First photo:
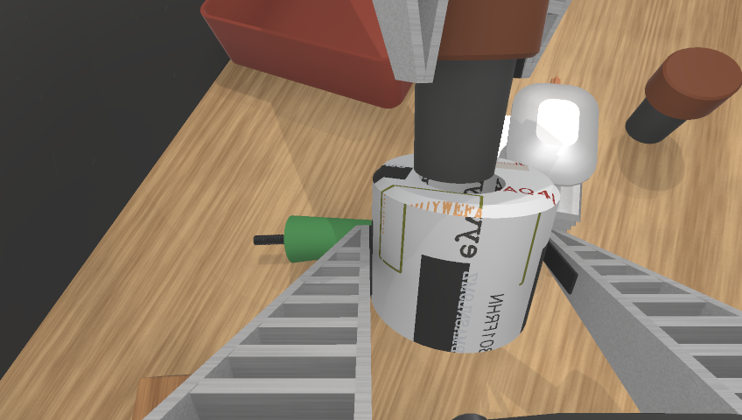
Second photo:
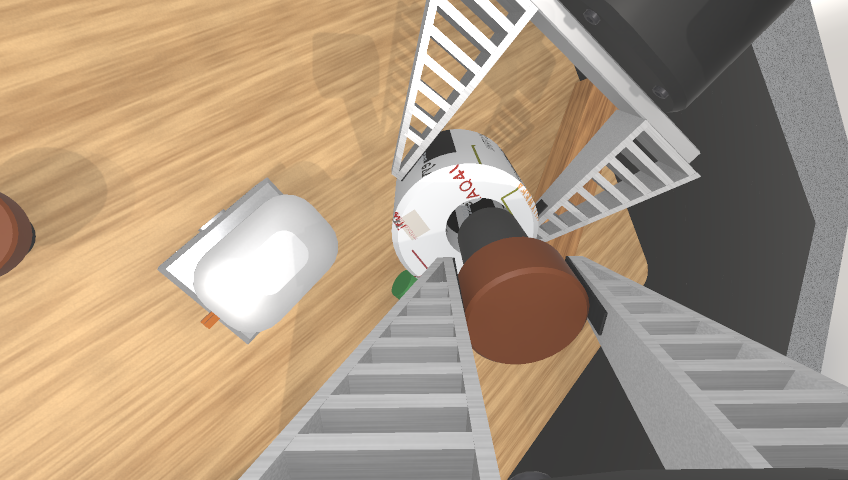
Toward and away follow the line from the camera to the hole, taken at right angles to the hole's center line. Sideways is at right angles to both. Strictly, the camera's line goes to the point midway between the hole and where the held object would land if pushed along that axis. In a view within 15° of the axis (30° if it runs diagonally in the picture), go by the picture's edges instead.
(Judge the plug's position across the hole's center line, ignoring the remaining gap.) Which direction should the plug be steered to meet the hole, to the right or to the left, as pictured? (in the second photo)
It should be steered to the left.
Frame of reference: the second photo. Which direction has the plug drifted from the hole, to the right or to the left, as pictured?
It has drifted to the right.
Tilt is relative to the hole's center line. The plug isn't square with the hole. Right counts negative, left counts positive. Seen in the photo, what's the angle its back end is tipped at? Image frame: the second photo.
-3°
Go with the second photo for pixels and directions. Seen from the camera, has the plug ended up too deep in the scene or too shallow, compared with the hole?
Too deep
